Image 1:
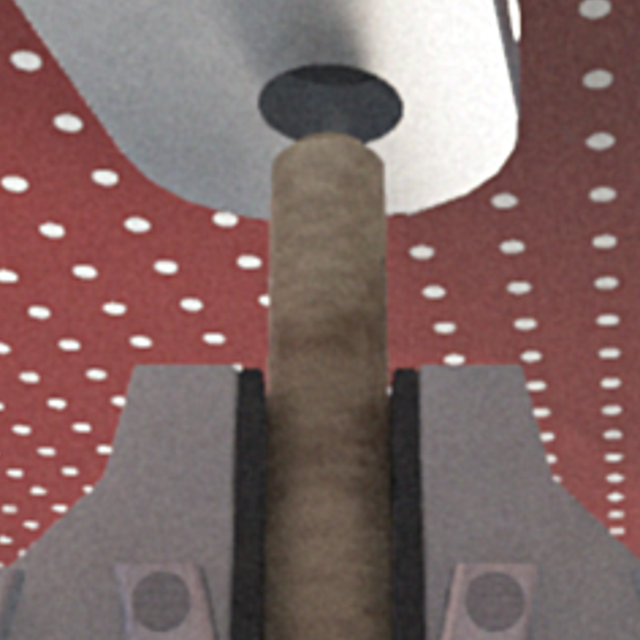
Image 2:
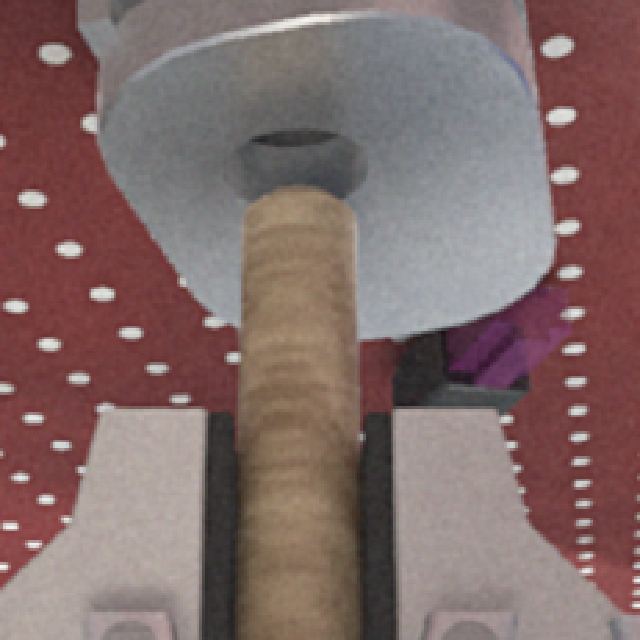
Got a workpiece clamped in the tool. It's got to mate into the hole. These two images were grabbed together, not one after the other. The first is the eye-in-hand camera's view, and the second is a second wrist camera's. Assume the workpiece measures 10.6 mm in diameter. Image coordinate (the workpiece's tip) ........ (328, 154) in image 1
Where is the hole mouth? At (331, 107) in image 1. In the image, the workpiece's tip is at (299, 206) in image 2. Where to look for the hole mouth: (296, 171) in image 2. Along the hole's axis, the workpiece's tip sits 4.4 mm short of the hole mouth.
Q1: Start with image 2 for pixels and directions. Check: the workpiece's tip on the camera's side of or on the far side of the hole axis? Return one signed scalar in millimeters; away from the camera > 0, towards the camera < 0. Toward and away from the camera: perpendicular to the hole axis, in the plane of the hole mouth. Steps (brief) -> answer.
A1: Image 2: tip at (299, 206), hole at (296, 171)
Image 1: tip at (328, 154), hole at (331, 107)
Let g be the gap along the axis, d the offset away from image 2's camera, and s the offset to the right in image 2
s ≈ 0.1 mm
In image 2 it looks 3.2 mm out along the axis: 0.84 g + 0.54 d = 3.2
In image 1 it looks 4.2 mm out along the axis: 0.83 g - 0.55 d + 0.03 s = 4.2
Solving: g = 4.4 mm, d = -1.0 mm
Answer: -1.0
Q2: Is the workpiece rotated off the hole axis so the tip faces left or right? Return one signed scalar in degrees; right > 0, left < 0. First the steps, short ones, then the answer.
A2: Tip at (299, 206)
30 mm back along its center line: (299, 514)
If it were straight, that would be at (315, 514)
The difference has a component of 15.9 px left
At about 11.75 px/mm, that's 15.9 / 11.75 = 1.4 mm
Its back end leans asin(1.4 / 30) = 3° that way, so its tip points right
Answer: 3
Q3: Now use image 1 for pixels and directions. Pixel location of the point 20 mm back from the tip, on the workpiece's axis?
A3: (328, 351)
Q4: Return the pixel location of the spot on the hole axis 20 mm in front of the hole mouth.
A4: (321, 301)
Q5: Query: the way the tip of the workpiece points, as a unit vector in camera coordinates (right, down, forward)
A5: [0.00, -0.93, 0.36]
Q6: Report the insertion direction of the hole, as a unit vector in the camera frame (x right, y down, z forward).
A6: [0.05, -0.93, 0.36]
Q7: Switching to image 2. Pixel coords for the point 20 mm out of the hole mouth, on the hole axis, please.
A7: (306, 364)
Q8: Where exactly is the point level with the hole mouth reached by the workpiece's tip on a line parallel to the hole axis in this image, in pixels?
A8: (297, 165)
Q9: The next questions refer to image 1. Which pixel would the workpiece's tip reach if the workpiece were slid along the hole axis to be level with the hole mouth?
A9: (330, 113)
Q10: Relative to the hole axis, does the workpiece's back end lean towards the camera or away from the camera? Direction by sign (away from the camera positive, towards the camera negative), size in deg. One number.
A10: 0
